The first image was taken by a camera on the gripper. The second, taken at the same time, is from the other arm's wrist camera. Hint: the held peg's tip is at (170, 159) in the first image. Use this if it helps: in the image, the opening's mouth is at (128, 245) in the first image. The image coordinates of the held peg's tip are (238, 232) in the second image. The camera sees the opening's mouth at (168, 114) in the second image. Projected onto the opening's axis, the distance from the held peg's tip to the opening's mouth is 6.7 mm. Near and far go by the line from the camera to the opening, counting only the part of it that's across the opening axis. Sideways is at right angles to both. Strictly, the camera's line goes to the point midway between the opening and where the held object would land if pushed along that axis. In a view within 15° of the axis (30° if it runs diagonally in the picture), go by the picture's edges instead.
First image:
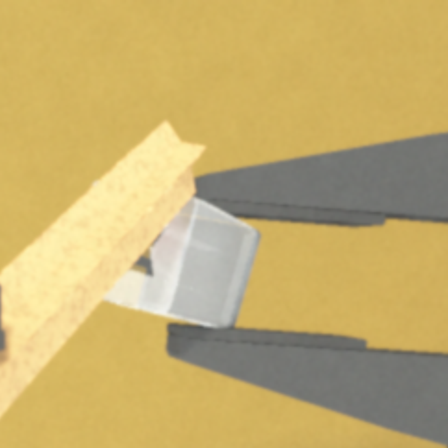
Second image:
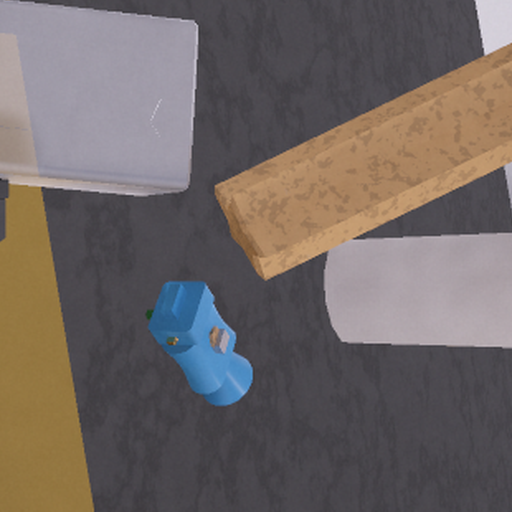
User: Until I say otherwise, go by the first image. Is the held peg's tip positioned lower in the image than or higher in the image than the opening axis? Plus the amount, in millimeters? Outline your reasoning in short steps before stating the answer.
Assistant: Leading end at (170, 159), opening at (128, 245)
Gap along the axis ≈ 6.7 mm
Pushed straight in, it lands at (187, 169)
Its miss has a component of 93.7 px up in the image
Scale that way ≈ 6.54 px/mm
Offset = 93.7 / 6.54 = 14.3 mm
So: 14.3 mm higher
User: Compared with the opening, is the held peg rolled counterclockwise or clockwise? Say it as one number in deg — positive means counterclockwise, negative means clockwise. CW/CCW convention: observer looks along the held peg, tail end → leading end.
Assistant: -8
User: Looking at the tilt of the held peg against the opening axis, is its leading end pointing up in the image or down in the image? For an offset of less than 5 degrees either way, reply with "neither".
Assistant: Up
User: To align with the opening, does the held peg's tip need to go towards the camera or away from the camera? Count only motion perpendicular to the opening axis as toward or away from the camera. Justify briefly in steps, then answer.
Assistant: The first image: leading end at (170, 159), opening at (128, 245)
The second image: leading end at (238, 232), opening at (168, 114)
Let g be the gap along the axis, d the offset away from the first image's camera, and s the offset downward in the first image
s ≈ -14.3 mm
In the first image it looks -1.1 mm out along the axis: 0.45 g + 0.89 d + 0.08 s = -1.1
In the second image it looks 8.8 mm out along the axis: 0.96 g - 0.26 d - 0.1 s = 8.8
Solving: g = 6.8 mm, d = -3.4 mm
So: Away
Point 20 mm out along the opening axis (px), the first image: (70, 223)
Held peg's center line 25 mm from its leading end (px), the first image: (109, 222)
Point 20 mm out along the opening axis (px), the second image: (330, 131)
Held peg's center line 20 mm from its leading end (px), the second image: (402, 153)
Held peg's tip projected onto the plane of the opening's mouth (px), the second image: (178, 227)
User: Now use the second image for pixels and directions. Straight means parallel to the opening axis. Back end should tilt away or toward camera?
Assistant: away
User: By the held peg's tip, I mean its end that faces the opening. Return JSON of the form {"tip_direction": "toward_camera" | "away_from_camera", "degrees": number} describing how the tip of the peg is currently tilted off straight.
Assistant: {"tip_direction": "away_from_camera", "degrees": 7}
